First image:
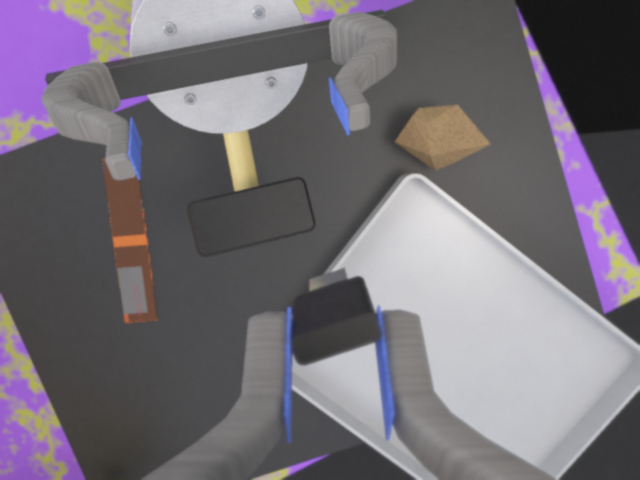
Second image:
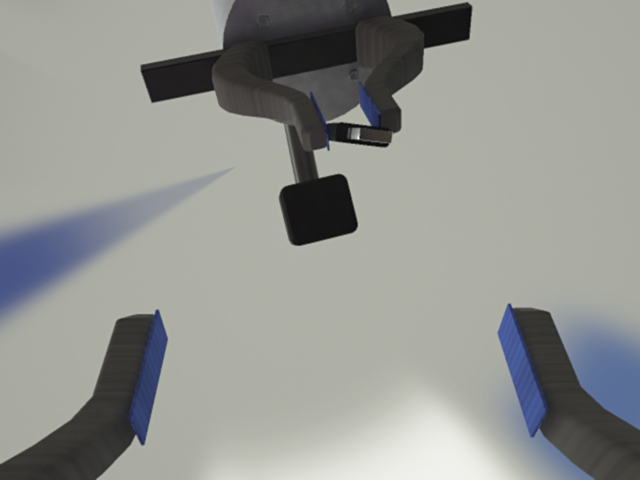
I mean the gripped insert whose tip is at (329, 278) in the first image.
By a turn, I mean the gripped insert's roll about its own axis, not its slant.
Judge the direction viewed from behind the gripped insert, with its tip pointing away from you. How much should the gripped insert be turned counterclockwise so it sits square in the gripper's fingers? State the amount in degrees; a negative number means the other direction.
-18
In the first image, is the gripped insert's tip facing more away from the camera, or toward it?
Away
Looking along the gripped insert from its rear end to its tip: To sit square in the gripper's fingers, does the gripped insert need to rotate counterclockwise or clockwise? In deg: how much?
18° clockwise
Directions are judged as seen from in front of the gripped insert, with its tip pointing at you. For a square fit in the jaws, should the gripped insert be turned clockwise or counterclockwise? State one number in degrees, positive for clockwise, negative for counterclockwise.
-18
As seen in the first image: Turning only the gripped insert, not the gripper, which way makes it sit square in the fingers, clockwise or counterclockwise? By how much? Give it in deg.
18° clockwise
